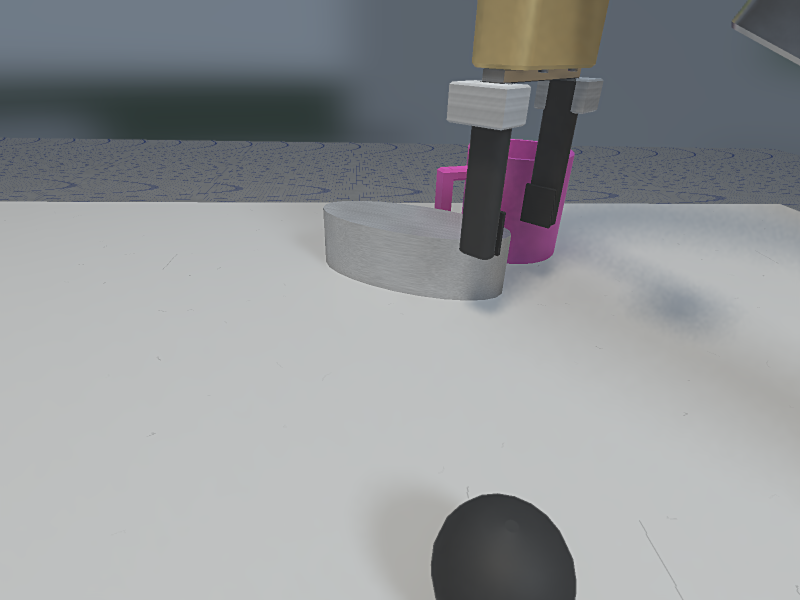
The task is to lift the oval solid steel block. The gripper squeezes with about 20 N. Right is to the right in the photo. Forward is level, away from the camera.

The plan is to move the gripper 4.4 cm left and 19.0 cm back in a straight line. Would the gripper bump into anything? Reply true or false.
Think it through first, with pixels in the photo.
Path of the gripper's tip: (510, 236) to (495, 499)
Height above the table: 4.9 cm to 4.9 cm
Nothing is in the way.
Answer: false
